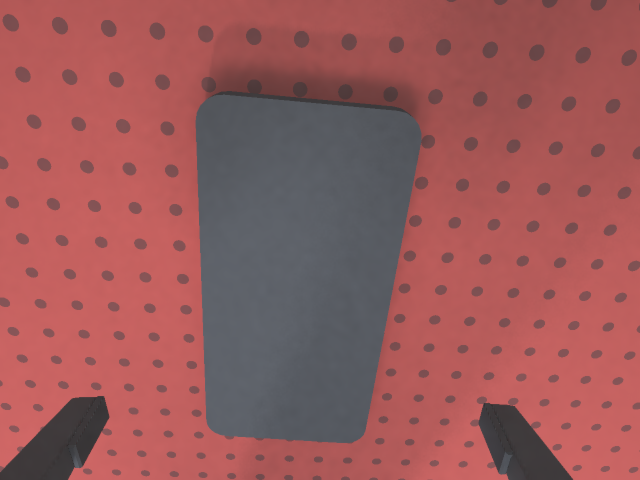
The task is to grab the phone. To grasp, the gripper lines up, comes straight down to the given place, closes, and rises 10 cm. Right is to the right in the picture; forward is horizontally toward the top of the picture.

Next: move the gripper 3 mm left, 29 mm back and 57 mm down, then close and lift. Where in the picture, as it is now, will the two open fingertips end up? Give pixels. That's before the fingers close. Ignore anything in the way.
(176, 349) and (417, 354)

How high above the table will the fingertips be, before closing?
4 mm

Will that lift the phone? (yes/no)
yes

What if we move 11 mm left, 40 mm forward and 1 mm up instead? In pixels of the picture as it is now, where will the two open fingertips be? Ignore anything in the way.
(22, 284) and (462, 294)

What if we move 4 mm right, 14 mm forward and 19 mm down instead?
(137, 323) and (478, 330)

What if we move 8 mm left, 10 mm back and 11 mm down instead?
(106, 401) and (438, 407)
